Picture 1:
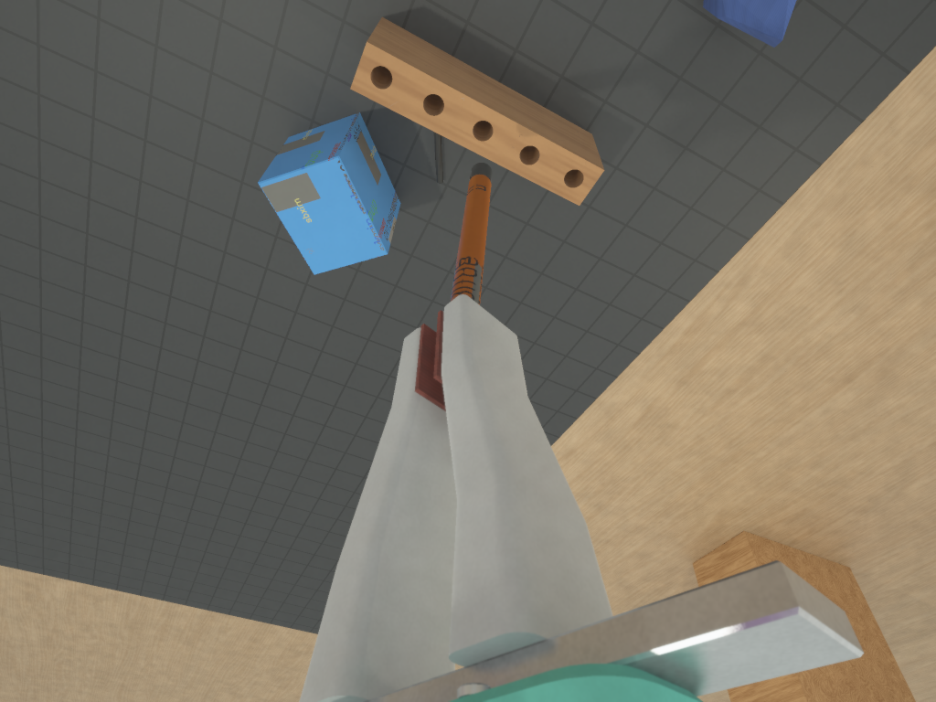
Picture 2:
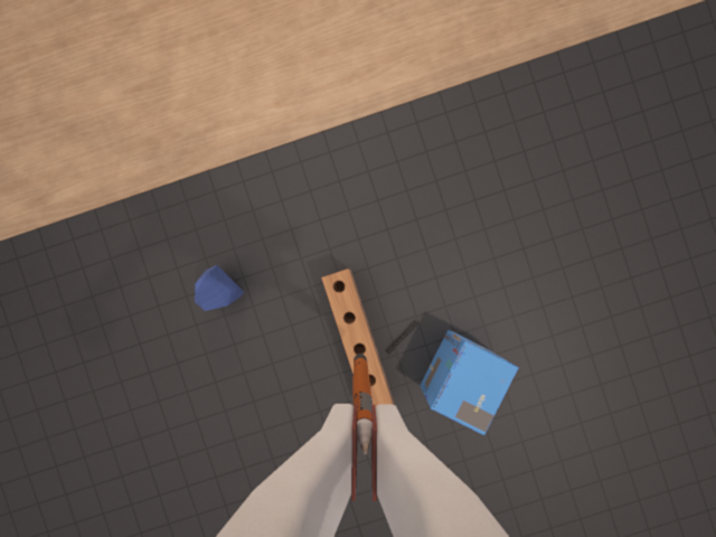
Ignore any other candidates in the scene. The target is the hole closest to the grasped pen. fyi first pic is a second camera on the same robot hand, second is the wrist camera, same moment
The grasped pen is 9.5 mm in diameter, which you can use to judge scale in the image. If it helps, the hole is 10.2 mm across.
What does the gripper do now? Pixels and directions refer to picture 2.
Shift the grasped pen 1.1 mm left and 1.1 mm toward the bottom of the picture. Then guide it straight in.

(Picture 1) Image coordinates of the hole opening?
(482, 130)

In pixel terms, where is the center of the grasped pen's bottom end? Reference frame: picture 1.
(481, 171)

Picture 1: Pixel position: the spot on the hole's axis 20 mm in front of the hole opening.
(482, 147)

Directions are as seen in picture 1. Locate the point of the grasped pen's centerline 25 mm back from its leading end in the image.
(478, 198)

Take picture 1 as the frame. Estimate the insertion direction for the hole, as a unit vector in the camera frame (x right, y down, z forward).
[0.03, -0.67, 0.74]

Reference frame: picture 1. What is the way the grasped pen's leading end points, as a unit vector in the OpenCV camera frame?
[0.07, -0.67, 0.74]

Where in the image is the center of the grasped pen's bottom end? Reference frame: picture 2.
(360, 360)

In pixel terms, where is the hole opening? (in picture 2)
(359, 349)

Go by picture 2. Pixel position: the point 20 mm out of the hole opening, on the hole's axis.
(359, 354)

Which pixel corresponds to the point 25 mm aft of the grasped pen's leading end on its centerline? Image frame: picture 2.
(360, 370)

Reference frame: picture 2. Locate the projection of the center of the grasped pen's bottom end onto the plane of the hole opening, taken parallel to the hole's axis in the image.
(361, 347)

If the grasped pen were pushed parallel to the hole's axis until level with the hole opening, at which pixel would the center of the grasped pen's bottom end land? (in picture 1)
(482, 134)

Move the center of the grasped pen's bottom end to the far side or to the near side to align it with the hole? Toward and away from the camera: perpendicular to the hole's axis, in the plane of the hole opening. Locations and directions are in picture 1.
Near side
